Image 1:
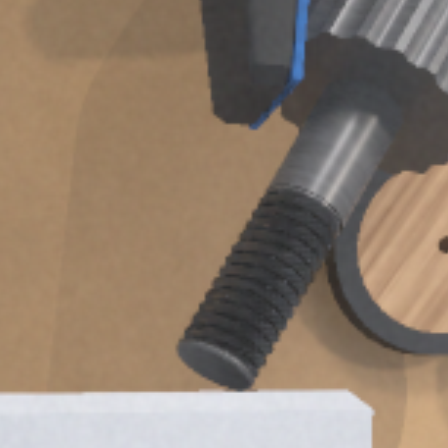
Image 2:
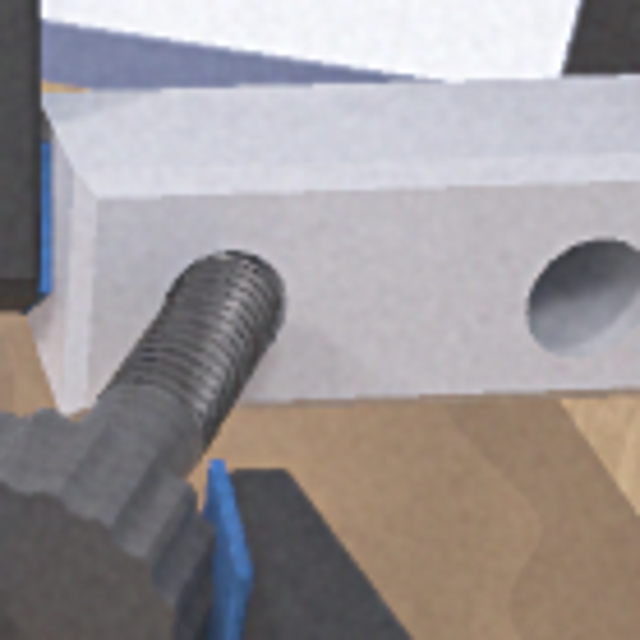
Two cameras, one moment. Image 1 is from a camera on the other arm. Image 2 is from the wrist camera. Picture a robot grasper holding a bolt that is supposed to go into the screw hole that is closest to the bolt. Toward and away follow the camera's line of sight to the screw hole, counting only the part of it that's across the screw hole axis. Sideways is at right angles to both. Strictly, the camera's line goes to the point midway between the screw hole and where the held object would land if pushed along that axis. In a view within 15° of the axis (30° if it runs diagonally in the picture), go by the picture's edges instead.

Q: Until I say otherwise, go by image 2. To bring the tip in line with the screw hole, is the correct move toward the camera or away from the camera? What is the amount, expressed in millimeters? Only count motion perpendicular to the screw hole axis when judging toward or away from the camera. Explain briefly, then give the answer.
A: Image 2: tip at (232, 302), screw hole at (224, 312)
Image 1: tip at (213, 368), screw hole at (207, 391)
Let g be the gap along the axis, d the offset away from image 2's camera, and s the offset to the right in image 2
s ≈ 1.1 mm
In image 2 it looks -0.4 mm out along the axis: 0.45 g + 0.89 d - 0.01 s = -0.4
In image 1 it looks 2.6 mm out along the axis: 1.0 g + 0.01 d - 0.01 s = 2.6
Solving: g = 2.6 mm, d = -1.8 mm
=> Away, 1.8 mm
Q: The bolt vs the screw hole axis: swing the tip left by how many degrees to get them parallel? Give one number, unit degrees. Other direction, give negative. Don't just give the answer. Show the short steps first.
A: Tip at (232, 302)
30 mm back along its center line: (102, 499)
If it were straight, that would be at (327, 456)
The difference has a component of 216.2 px left
At about 13.39 px/mm, that's 216.2 / 13.39 = 16.1 mm
Its tail end leans asin(16.1 / 30) = 32° that way, so its tip points right
=> +32
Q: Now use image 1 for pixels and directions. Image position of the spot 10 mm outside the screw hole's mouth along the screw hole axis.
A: (208, 302)
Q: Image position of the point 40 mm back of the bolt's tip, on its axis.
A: (380, 74)
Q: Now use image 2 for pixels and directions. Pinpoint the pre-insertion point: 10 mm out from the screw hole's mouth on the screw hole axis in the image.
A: (251, 357)
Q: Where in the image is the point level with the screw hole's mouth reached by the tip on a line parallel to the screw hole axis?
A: (225, 290)
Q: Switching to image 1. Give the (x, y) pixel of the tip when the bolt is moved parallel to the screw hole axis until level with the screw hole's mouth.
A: (212, 392)
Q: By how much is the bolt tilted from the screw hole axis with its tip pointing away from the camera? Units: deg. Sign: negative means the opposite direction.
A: -20
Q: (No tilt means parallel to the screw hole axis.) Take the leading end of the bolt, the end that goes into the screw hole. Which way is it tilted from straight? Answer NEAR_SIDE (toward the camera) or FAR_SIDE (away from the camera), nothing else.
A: NEAR_SIDE
